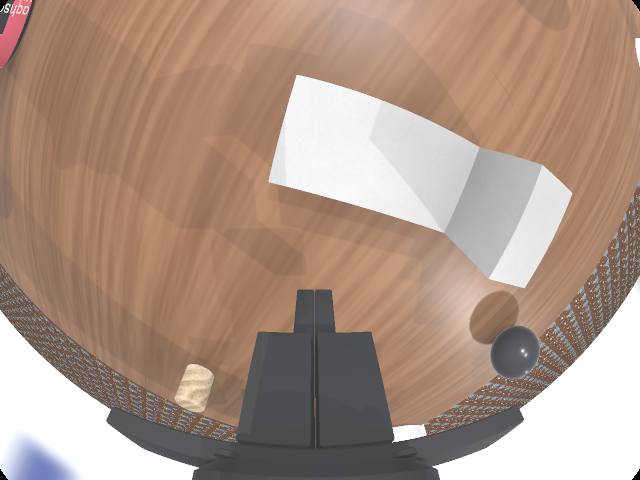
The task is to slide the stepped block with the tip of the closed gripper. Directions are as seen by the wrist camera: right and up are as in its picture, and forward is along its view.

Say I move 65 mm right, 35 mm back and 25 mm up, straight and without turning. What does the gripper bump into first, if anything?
The stepped block
